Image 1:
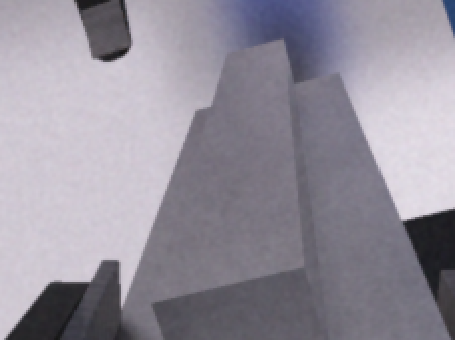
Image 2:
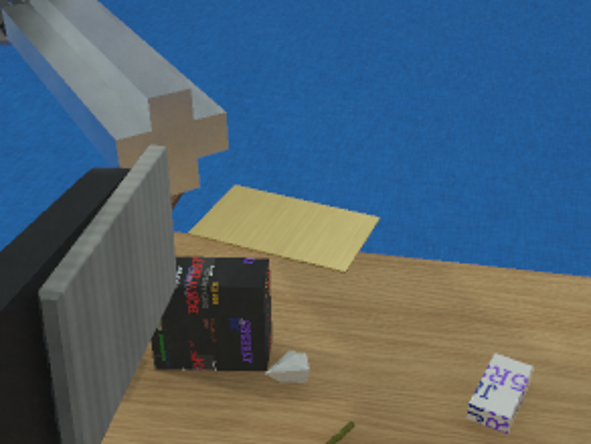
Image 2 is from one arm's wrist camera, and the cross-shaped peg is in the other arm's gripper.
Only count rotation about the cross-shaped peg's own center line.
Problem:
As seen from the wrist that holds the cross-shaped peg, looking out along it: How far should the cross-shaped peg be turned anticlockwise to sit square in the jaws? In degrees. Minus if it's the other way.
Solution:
-16.6
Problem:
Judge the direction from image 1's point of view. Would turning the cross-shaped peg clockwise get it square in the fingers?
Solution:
Yes
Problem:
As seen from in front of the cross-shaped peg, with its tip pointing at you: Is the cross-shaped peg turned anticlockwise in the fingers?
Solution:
No
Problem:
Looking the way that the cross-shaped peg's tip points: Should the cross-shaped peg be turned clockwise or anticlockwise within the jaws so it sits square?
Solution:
Clockwise
